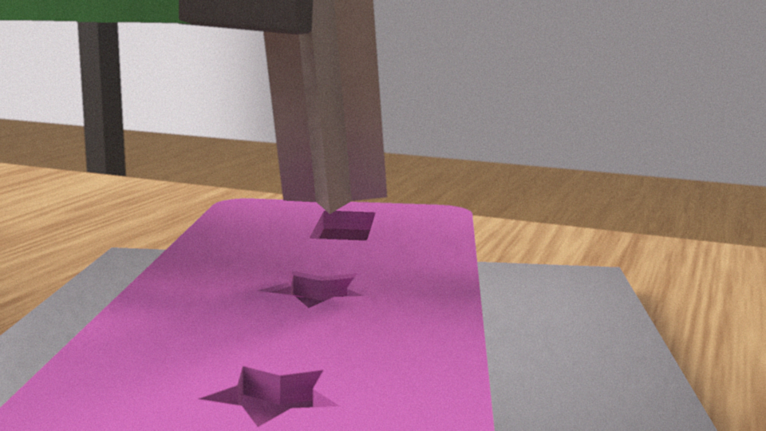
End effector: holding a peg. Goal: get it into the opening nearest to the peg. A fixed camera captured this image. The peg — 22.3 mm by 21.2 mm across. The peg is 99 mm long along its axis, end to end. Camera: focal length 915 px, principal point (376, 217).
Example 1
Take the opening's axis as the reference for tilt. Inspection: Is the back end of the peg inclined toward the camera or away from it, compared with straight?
The back end is inclined 8° toward the camera.
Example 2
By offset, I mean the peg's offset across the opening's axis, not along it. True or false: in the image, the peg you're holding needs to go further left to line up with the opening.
True
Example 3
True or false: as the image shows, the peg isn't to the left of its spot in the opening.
True
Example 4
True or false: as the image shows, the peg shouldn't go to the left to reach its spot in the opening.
False
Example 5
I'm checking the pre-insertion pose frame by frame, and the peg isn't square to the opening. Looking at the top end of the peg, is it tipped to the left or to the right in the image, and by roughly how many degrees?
To the left, about 5°
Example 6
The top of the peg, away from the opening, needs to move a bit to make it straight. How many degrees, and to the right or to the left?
5° to the right
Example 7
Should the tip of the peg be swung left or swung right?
It should be swung left.
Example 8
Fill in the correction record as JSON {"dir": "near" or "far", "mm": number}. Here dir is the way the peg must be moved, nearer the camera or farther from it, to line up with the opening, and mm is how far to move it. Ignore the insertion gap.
{"dir": "near", "mm": 2}
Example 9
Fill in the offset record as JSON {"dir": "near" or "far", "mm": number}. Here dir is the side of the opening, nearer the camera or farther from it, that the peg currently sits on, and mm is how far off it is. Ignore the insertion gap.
{"dir": "far", "mm": 2}
